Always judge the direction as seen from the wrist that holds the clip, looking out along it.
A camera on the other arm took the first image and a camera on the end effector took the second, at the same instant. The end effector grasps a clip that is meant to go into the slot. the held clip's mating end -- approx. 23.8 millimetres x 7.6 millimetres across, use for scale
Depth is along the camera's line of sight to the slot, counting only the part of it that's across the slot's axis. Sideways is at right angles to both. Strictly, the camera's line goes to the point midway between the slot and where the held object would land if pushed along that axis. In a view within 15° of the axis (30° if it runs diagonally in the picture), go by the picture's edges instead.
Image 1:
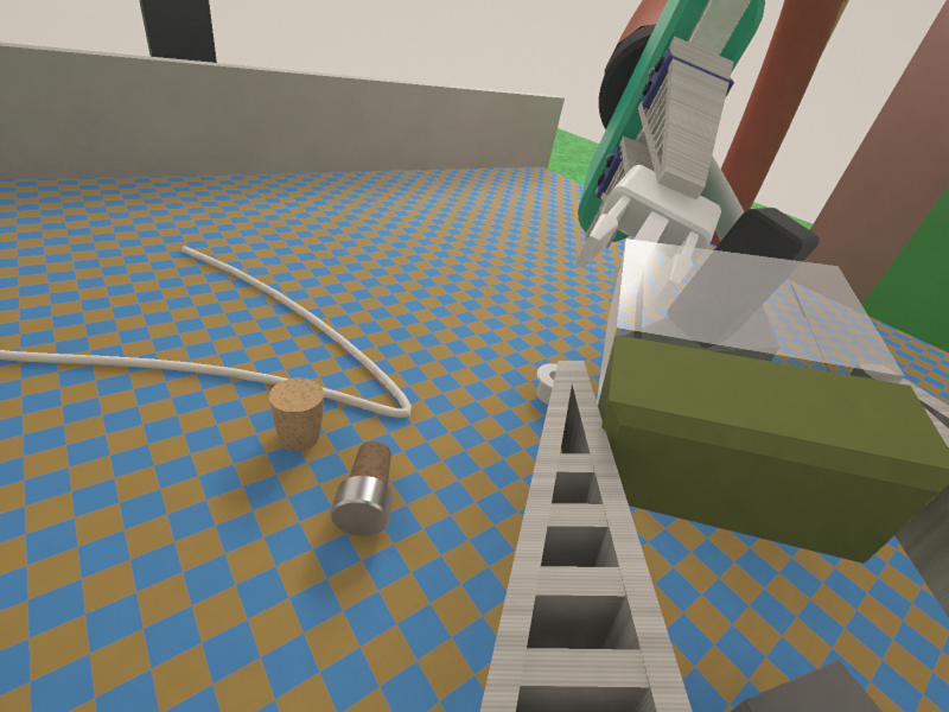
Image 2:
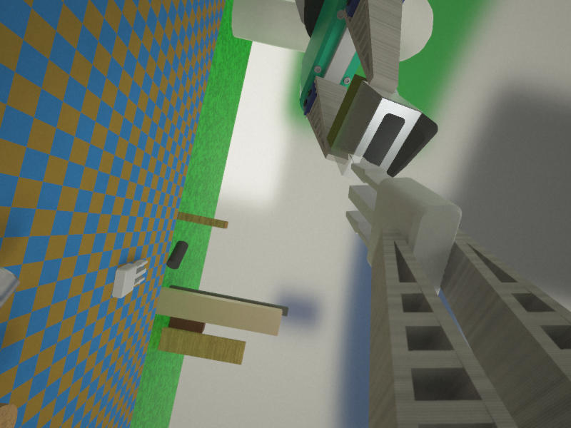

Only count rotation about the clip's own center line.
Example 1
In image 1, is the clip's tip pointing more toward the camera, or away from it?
toward
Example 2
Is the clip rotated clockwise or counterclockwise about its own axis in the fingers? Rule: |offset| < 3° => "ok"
ok
